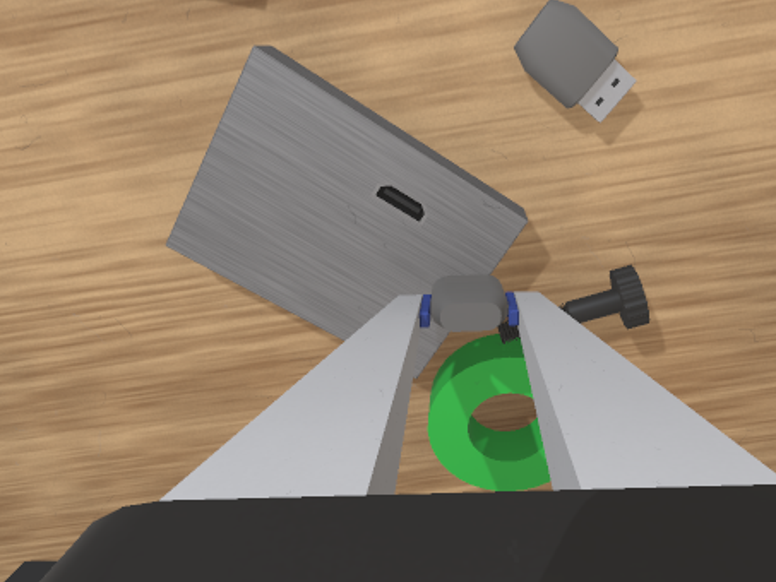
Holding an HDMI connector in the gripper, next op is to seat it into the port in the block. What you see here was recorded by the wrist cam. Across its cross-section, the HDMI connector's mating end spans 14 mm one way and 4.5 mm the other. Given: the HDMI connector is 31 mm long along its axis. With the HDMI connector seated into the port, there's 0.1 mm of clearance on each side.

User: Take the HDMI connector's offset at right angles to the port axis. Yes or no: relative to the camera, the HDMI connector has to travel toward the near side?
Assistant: Yes

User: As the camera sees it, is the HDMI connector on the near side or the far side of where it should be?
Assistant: the far side

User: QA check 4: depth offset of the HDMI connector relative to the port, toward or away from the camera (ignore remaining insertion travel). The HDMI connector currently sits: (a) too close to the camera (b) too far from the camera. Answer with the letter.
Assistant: b

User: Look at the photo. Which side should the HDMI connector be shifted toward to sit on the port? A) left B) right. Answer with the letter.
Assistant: A

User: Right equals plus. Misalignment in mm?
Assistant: 21.5 mm

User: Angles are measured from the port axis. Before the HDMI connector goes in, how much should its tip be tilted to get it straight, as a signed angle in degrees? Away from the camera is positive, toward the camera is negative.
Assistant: -7°

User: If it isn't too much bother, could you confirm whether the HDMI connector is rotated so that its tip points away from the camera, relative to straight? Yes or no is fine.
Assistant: Yes

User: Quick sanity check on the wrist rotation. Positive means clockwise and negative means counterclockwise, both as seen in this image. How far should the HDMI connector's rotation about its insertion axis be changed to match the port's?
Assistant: 34°

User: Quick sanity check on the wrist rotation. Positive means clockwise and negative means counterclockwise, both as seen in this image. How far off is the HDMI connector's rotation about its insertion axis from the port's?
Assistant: -34°

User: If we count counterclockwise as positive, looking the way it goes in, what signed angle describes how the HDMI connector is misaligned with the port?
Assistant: 34°
